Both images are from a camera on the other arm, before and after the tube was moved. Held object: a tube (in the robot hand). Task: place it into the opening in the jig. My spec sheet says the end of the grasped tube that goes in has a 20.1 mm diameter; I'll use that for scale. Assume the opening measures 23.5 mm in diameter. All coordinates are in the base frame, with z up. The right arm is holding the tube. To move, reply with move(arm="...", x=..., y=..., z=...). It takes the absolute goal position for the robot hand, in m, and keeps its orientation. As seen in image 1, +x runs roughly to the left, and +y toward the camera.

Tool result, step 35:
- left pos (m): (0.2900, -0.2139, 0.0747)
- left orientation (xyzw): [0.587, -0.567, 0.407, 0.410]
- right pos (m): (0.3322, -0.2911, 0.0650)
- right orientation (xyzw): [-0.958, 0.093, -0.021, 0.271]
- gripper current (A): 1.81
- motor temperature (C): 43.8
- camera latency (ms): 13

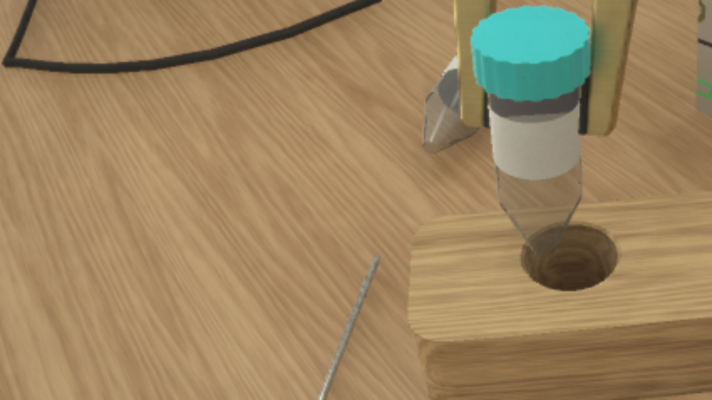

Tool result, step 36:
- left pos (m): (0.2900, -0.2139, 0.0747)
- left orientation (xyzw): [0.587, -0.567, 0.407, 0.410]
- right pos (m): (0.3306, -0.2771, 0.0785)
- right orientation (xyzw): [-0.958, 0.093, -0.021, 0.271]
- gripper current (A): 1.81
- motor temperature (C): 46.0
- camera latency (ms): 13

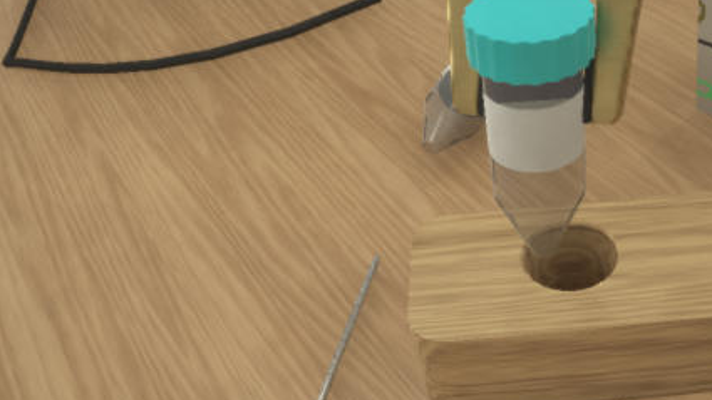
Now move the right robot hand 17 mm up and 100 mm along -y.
move(arm="right", x=0.3306, y=-0.3771, z=0.0955)
